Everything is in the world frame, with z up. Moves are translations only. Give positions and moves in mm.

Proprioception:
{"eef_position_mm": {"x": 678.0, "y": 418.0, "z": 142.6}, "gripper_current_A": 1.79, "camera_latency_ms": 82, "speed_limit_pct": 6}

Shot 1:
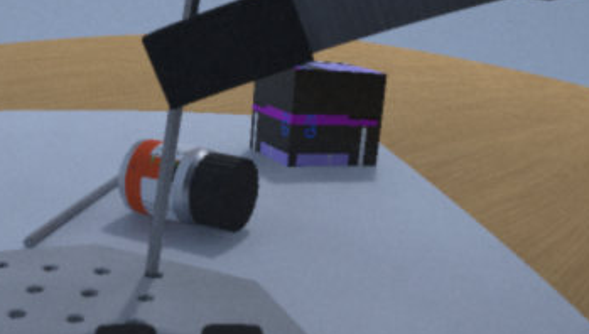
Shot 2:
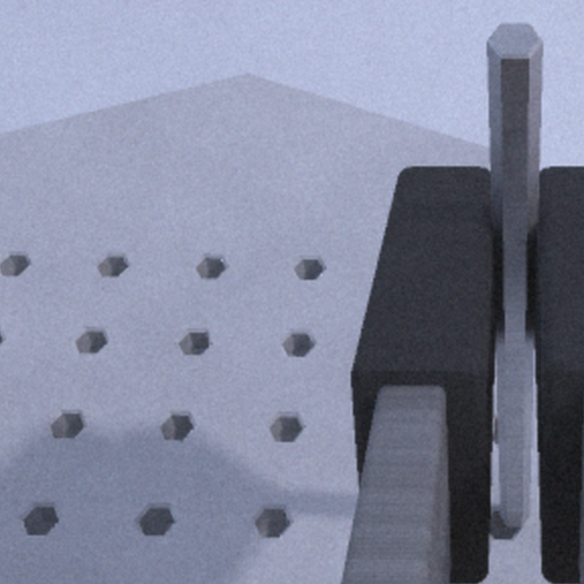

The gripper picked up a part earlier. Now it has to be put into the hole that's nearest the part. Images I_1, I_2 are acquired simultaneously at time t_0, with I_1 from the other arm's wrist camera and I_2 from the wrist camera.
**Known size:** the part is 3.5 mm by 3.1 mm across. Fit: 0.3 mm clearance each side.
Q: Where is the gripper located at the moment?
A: {"x": 678.0, "y": 418.0, "z": 142.6}
